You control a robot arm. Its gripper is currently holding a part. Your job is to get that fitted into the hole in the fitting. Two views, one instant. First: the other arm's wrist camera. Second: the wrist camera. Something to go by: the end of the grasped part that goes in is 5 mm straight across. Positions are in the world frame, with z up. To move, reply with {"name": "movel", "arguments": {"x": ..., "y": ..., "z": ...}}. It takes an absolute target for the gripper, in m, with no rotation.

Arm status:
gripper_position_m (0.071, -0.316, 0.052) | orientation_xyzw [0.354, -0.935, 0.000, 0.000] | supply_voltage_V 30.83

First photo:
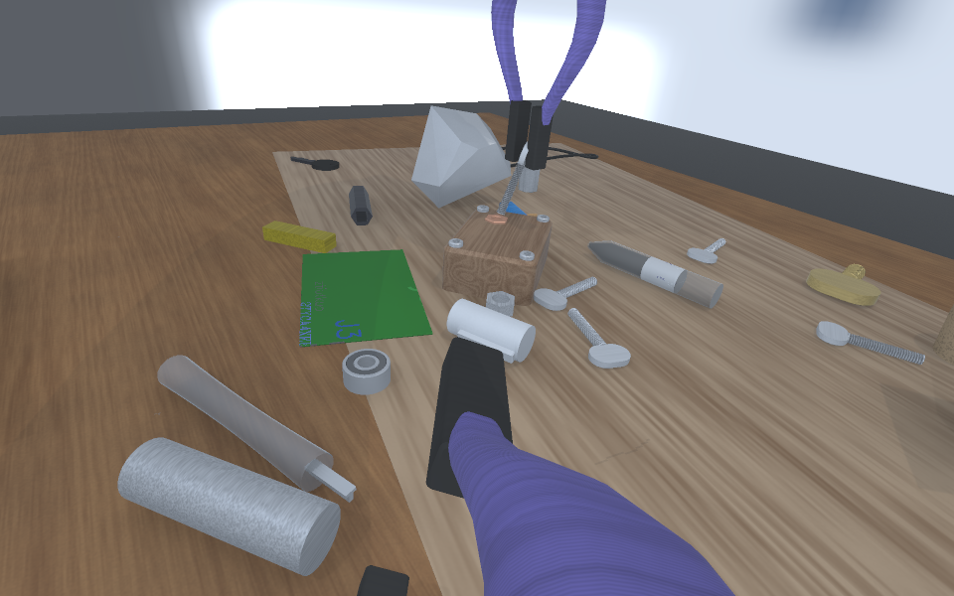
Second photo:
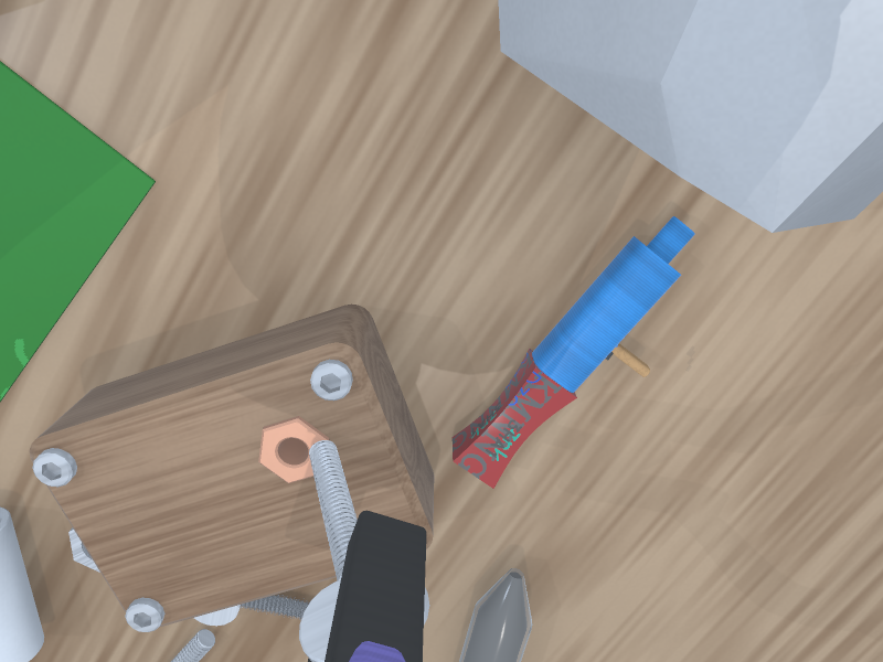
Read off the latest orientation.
[0.354, -0.935, 0.000, 0.000]
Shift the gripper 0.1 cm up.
{"name": "movel", "arguments": {"x": 0.071, "y": -0.316, "z": 0.053}}
